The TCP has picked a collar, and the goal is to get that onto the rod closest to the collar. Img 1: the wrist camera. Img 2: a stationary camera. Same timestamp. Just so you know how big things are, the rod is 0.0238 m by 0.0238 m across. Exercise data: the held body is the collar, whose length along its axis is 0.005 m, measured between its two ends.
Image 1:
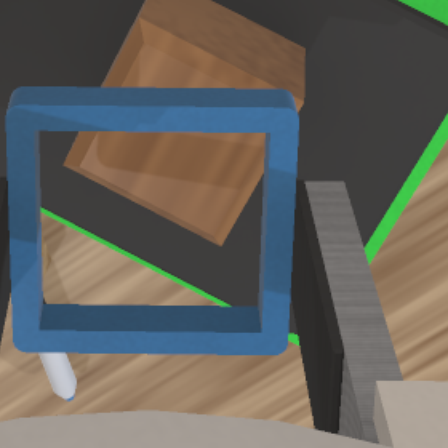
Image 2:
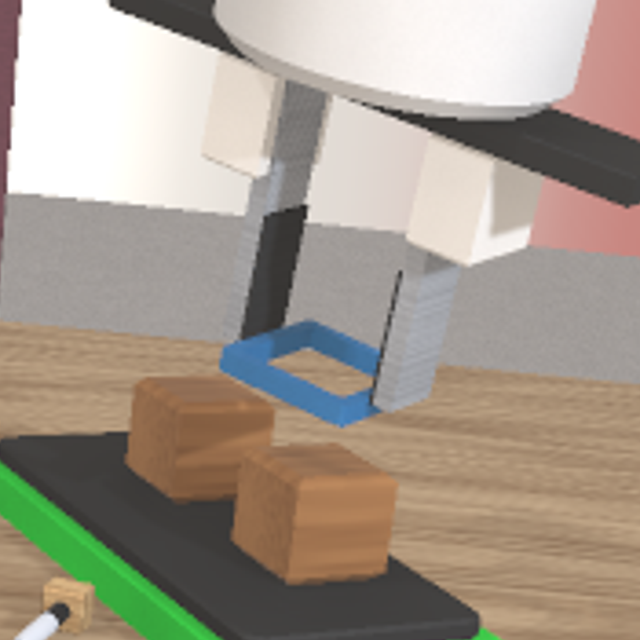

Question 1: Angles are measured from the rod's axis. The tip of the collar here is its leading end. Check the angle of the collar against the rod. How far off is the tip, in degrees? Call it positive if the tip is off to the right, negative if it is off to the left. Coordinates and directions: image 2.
-5°
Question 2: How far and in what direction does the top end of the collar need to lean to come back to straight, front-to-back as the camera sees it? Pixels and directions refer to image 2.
7° away from the camera
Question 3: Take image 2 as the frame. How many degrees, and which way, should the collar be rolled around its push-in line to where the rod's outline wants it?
25° clockwise.
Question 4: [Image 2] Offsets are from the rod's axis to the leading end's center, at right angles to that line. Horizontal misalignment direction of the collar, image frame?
left
